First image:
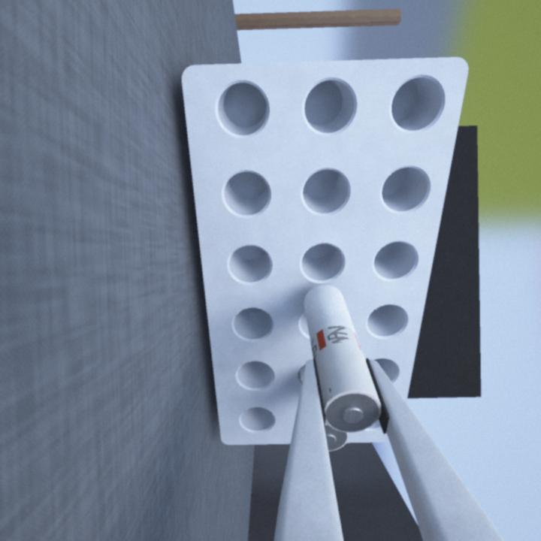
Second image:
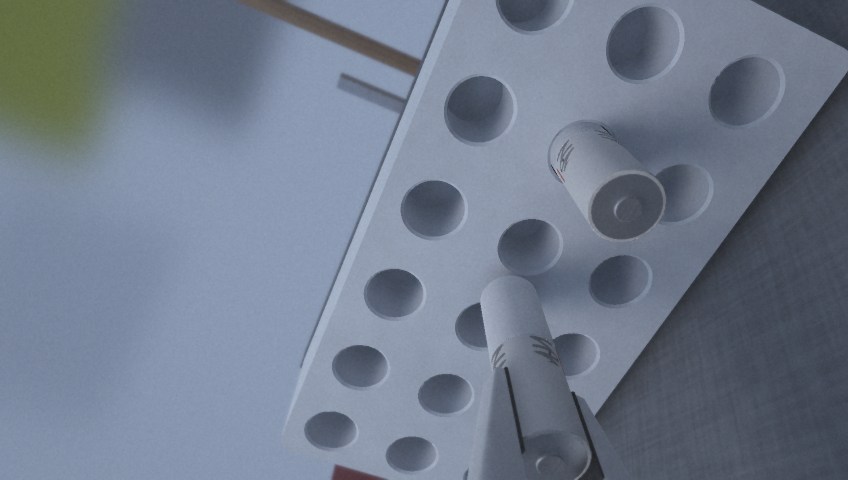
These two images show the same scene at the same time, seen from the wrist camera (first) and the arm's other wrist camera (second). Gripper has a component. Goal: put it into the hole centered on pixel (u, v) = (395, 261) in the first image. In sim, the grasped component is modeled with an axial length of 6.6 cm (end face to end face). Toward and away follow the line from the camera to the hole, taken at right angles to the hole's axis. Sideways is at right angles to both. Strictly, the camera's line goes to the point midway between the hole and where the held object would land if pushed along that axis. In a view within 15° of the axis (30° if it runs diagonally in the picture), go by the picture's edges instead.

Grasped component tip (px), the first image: (323, 301)
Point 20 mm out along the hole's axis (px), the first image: (410, 283)
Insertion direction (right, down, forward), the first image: [0.00, -0.45, 0.90]
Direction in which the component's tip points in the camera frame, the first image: [0.00, -0.45, 0.89]
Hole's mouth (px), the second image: (395, 295)
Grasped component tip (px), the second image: (508, 299)
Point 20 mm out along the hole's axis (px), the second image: (392, 330)
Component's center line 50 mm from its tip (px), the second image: (537, 411)
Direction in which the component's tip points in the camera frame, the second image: [0.00, -0.45, 0.89]
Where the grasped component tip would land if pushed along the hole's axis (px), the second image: (505, 288)
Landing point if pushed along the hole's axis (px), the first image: (321, 294)

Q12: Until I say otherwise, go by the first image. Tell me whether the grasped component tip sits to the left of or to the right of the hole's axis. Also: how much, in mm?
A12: Left, 37 mm

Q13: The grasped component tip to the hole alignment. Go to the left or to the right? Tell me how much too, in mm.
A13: Right, 37 mm

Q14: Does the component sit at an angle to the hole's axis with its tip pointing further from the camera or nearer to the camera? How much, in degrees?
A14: 0.0°

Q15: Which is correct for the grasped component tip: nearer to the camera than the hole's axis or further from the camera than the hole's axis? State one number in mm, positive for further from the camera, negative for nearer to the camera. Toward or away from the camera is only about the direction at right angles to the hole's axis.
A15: 1

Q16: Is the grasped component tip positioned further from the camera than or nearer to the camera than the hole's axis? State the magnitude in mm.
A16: Further, 1 mm
